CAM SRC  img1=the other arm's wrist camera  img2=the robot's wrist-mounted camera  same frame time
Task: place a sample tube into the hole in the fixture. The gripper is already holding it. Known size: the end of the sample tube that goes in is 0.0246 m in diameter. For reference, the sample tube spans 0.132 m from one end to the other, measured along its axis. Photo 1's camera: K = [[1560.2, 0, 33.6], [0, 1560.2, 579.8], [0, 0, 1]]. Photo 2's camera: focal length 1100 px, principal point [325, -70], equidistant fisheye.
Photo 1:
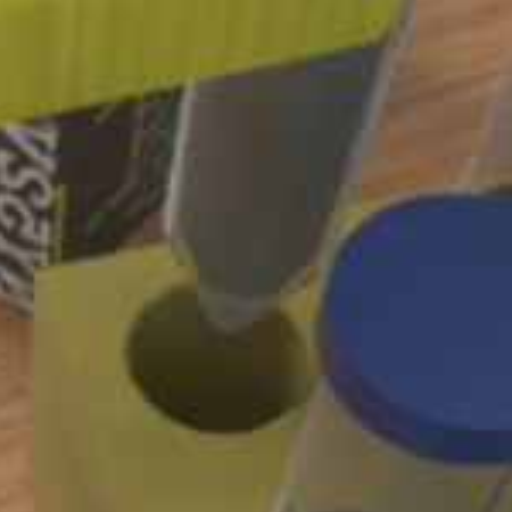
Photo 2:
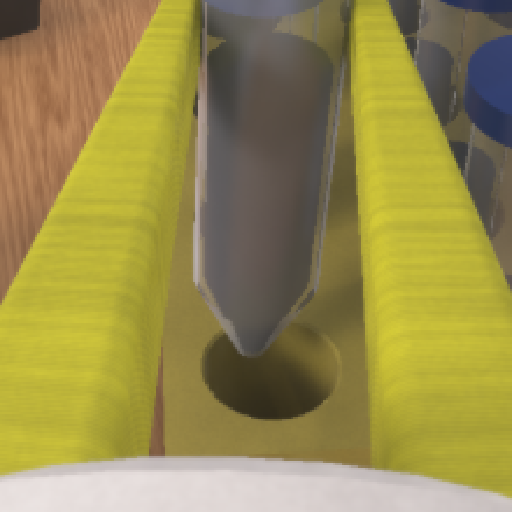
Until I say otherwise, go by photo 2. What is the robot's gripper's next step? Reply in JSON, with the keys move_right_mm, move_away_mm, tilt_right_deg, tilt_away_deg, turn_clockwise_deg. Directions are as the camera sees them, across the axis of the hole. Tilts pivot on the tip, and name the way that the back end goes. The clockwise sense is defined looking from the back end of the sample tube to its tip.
{"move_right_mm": 4.4, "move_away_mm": -2.1, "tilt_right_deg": -2, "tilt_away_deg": 1, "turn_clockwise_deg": 0}
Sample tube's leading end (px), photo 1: [229, 315]
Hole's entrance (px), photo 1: [219, 355]
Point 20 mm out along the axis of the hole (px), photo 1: [238, 273]
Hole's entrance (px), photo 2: [271, 365]
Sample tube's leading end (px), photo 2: [251, 346]
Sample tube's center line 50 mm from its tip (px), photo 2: [264, 167]
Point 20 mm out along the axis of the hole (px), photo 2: [274, 301]
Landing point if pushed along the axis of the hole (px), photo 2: [251, 357]
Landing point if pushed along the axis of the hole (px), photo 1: [225, 330]
